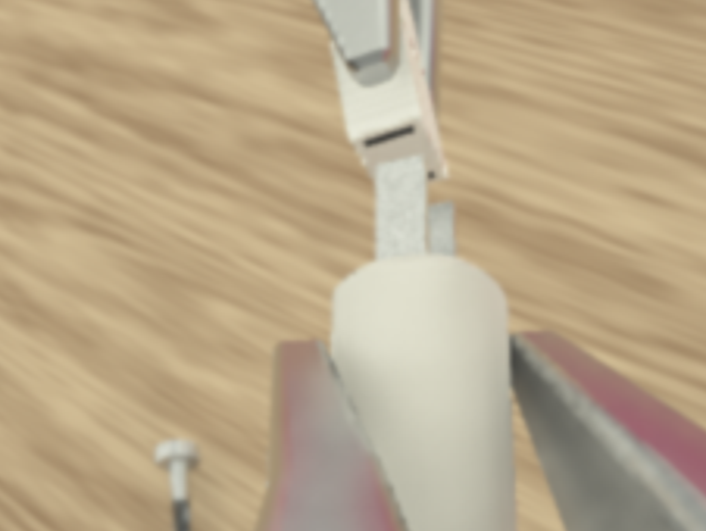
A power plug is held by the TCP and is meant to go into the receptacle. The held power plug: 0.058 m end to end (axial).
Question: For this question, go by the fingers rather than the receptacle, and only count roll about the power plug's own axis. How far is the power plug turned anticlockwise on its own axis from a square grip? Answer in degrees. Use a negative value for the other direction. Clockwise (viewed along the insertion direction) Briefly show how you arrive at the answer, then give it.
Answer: Across its leading end, its midline runs from [394, 189] to [440, 179]
Square in the fingers, that would run from [393, 183] to [440, 185]
So it's rolled about 29° anticlockwise
=> 29
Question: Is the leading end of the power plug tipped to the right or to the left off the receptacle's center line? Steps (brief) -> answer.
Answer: Leading end at [417, 184]
30 mm back along its center line: [420, 392]
If it were straight, that would be at [460, 388]
The difference has a component of 40.2 px to the left
At about 8.33 px/mm, that's 40.2 / 8.33 = 4.8 mm
Its rear end leans asin(4.8 / 30) = 9° that way, so its leading end points to the right
=> Right
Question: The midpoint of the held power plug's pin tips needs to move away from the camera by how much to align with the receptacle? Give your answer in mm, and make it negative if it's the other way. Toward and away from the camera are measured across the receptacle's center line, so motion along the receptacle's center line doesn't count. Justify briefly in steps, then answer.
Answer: Leading end at [417, 184], receptacle at [400, 159]
Gap along the axis ≈ 5.1 mm
Pushed straight in, it lands at [410, 152]
Its miss has a component of 4.7 px nearer to the camera
Scale that way ≈ 3.91 px/mm
Offset = 4.7 / 3.91 = 1.2 mm
=> 1.2
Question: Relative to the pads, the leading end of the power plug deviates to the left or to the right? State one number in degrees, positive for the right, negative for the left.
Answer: 6
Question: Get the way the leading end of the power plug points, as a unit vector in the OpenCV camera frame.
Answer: [0.08, -0.92, 0.38]
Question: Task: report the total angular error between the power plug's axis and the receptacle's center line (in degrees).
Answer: 9°
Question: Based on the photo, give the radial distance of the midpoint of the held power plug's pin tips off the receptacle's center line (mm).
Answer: 1.9 mm
